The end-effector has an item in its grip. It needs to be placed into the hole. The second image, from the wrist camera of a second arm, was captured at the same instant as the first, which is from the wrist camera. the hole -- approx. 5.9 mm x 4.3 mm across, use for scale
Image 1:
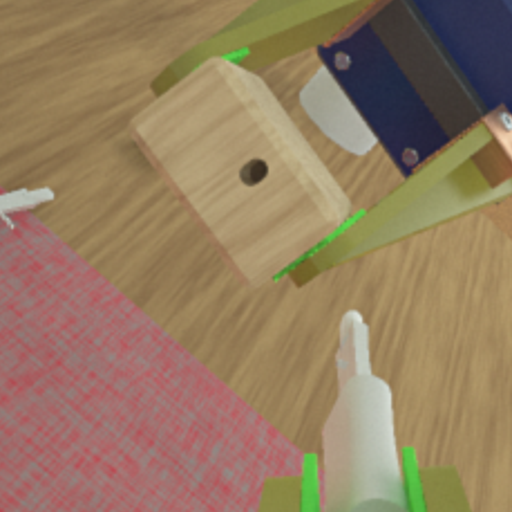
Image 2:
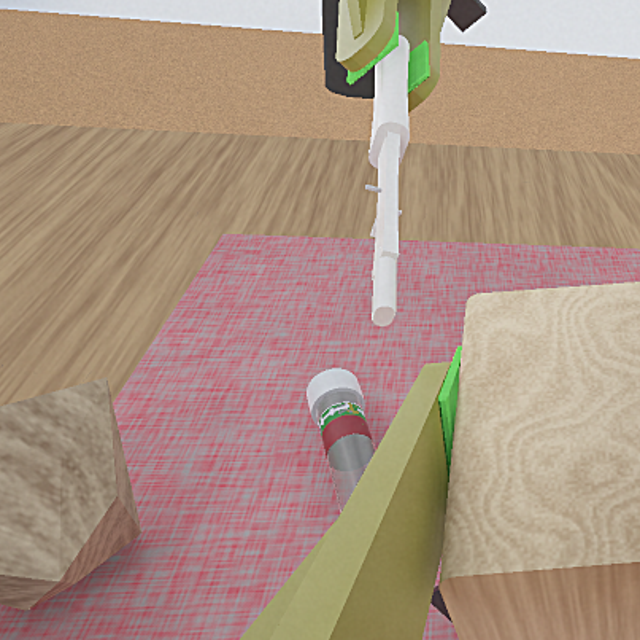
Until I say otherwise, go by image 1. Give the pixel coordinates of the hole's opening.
[253, 172]
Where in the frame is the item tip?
[350, 323]
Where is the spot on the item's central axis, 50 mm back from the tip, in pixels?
[356, 408]
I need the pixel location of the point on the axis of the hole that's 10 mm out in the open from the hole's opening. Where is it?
[245, 173]
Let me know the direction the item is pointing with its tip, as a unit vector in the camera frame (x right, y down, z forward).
[-0.03, -0.28, 0.96]
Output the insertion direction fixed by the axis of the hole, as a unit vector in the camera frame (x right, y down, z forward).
[0.04, -0.19, 0.98]
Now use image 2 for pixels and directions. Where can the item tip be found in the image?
[383, 316]
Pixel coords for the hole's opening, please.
[578, 312]
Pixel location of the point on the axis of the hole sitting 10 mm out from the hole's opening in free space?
[576, 272]
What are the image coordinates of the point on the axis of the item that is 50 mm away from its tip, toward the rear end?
[388, 155]
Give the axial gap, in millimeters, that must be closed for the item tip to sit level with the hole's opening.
4 mm
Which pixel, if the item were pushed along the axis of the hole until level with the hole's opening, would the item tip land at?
[380, 333]
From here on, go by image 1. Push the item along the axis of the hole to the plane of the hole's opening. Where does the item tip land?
[351, 320]
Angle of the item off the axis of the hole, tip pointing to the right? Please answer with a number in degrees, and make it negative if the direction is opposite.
-4
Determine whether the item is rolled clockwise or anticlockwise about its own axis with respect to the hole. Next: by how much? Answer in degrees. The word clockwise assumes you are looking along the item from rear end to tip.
Anticlockwise, 28°
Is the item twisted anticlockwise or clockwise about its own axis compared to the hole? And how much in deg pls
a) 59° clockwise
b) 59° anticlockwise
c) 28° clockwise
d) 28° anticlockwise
d
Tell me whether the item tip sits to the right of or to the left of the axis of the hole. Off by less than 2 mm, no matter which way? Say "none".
Right
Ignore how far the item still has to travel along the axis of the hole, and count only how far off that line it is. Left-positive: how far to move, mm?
18 mm
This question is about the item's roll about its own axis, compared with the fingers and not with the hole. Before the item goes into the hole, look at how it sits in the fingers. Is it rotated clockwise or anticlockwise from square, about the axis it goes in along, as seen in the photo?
It's rotated clockwise from square.
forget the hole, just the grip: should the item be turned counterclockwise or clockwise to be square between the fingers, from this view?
counterclockwise
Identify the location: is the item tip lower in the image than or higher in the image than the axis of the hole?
Lower
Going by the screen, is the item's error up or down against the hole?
The error is down on the screen.
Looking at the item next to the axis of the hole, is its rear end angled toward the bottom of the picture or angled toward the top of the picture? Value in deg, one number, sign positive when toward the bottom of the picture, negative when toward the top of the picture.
6
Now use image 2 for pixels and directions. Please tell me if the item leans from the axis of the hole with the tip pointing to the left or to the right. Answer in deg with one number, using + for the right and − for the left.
7
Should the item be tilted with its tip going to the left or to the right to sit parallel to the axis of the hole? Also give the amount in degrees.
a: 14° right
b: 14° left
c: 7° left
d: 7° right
c
